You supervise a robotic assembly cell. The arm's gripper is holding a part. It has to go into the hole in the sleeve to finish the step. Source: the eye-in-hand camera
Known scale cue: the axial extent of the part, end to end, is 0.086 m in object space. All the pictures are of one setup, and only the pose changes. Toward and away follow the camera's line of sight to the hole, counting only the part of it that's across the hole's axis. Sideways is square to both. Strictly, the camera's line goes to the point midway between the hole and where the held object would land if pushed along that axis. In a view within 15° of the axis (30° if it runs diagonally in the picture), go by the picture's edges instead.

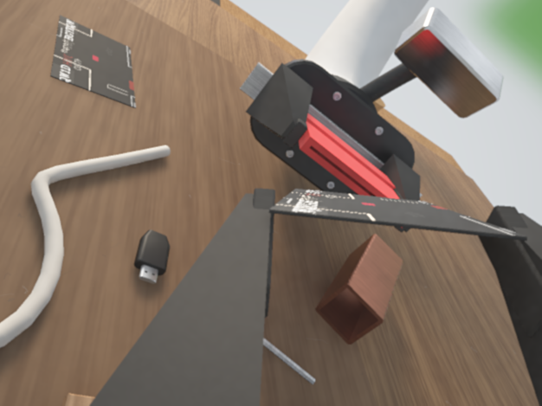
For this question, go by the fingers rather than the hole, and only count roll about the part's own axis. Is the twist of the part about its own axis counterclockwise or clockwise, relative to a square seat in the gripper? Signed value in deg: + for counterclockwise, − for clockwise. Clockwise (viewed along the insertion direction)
-1

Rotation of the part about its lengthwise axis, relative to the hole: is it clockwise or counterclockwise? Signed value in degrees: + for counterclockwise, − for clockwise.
34

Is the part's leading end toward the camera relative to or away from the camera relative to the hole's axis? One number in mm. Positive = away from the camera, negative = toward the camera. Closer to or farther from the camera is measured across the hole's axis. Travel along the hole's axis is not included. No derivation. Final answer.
2.4
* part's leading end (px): (358, 195)

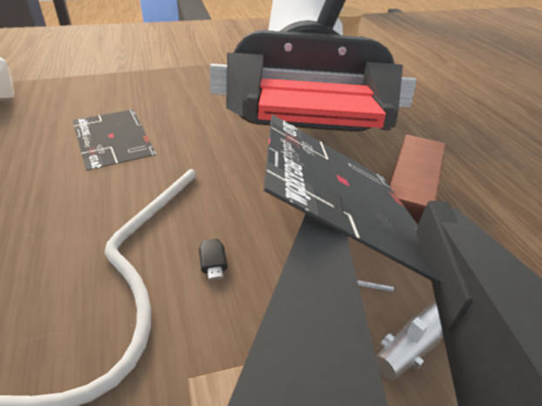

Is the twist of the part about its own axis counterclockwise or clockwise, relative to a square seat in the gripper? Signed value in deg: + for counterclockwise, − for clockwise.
-26

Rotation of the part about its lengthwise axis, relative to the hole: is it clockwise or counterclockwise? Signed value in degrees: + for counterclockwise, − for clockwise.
-26

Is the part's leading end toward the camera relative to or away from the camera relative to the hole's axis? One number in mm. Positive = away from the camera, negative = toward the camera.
4.8
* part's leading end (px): (328, 147)

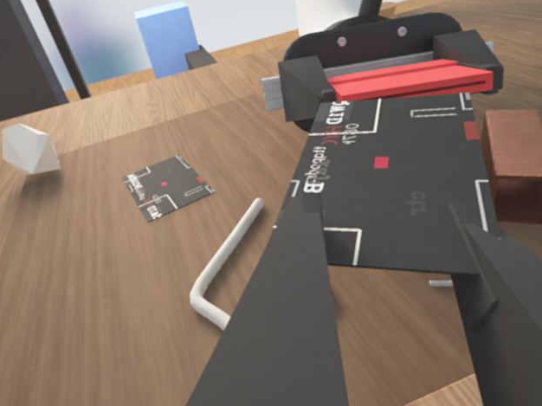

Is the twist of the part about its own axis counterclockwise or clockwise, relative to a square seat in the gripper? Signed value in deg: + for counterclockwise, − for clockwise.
15

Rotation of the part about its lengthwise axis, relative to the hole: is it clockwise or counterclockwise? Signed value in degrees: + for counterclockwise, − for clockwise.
0

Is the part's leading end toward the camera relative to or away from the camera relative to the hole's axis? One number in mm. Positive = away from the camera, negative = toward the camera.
-11.4
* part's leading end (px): (390, 98)
